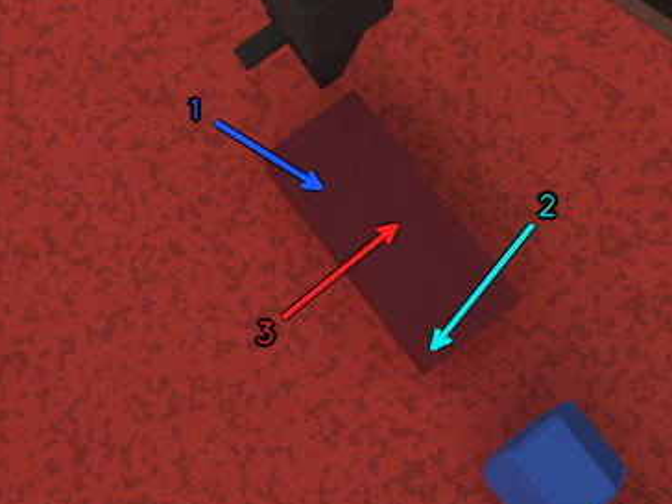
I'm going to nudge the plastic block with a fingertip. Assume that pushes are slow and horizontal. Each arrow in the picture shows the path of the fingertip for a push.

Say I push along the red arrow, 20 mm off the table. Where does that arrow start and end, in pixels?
From (284, 316) to (395, 226)

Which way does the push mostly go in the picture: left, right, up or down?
right

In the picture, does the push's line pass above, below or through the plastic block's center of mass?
Through it

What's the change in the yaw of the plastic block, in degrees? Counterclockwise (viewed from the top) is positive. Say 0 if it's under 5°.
0
